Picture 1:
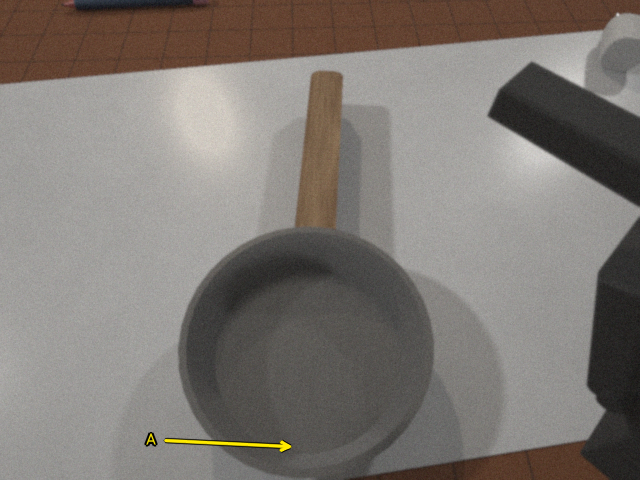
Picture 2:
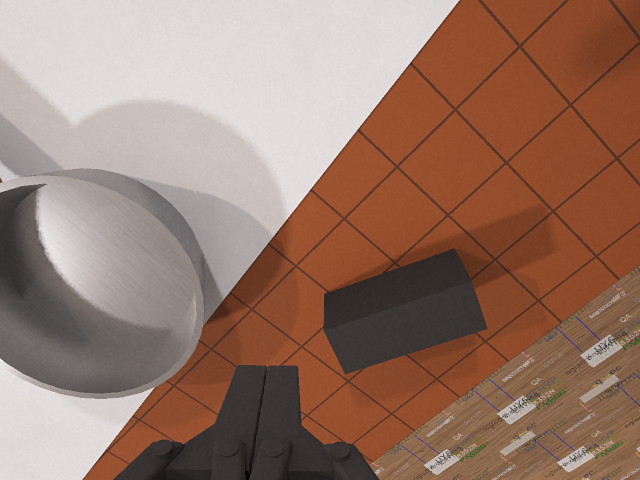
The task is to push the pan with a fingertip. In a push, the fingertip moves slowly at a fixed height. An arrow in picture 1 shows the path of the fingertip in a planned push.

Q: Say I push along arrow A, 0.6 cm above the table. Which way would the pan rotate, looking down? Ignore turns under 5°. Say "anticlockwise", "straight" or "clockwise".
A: anticlockwise
